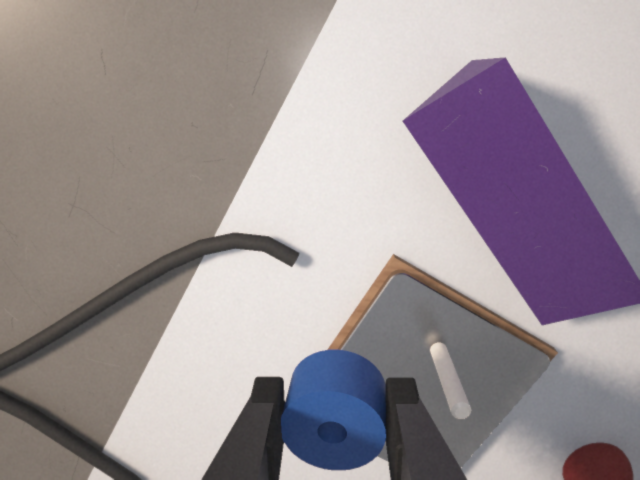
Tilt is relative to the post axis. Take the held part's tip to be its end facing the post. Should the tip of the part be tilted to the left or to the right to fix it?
The tip should be tilted to the left.
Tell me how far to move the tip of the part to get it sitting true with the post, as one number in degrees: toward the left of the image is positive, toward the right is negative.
6.8°
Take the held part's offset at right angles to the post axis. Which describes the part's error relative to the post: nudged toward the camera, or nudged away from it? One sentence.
It's nudged toward the camera.
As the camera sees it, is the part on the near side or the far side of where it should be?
the near side
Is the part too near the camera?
Yes
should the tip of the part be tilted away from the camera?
yes
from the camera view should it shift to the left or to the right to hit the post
to the right
